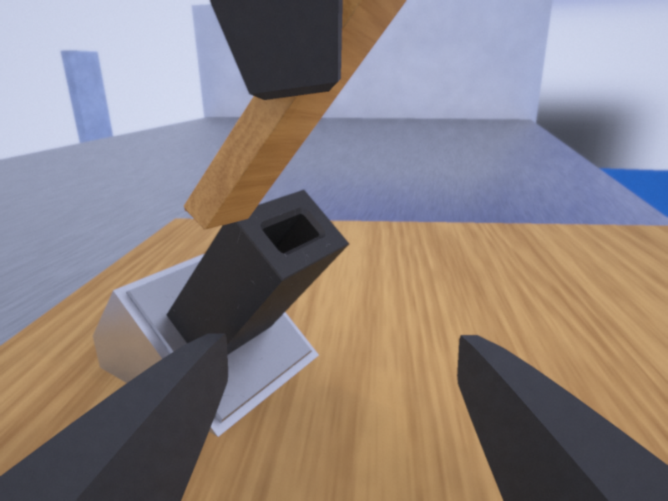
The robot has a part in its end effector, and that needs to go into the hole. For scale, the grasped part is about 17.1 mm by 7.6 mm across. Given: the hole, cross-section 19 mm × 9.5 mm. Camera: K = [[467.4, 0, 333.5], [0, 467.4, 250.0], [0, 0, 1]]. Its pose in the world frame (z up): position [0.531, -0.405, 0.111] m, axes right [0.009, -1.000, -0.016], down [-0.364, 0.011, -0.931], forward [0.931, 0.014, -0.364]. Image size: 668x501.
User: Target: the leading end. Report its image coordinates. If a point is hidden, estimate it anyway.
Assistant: (216, 215)
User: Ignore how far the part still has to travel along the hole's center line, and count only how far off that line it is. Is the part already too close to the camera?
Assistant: Yes
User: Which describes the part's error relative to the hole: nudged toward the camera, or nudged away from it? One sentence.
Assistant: It's nudged toward the camera.
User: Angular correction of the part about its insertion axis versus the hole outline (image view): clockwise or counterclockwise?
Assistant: clockwise
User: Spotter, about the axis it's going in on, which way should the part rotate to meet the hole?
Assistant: Clockwise
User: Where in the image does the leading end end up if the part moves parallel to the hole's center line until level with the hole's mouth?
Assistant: (200, 241)
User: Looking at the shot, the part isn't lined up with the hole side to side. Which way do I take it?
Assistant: Right
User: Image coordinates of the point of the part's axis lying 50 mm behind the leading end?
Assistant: (344, 27)
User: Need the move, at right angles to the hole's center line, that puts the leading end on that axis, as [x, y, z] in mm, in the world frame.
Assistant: [22.3, -21.5, -4.7]
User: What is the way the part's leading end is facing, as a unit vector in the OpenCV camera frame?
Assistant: [-0.60, 0.69, 0.41]
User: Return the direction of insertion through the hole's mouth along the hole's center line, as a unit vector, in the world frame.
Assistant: [0.37, 0.55, -0.75]
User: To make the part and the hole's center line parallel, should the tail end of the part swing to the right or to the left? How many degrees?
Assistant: Left, 1°
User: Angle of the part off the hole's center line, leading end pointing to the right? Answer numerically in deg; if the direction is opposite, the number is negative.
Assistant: -1
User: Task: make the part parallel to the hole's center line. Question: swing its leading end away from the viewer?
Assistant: Yes
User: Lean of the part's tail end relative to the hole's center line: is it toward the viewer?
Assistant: No
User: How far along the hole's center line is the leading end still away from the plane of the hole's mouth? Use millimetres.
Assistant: 10.7 mm
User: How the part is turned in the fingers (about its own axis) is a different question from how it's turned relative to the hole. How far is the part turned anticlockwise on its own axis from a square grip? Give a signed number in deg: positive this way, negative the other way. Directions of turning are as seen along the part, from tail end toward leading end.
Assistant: -21
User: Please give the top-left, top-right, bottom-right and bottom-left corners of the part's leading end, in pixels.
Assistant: (183, 210), (226, 202), (244, 219), (203, 230)
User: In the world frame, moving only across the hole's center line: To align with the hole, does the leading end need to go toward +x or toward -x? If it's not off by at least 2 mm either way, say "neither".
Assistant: +x
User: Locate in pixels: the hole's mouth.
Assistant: (294, 229)
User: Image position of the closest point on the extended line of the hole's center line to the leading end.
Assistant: (312, 207)
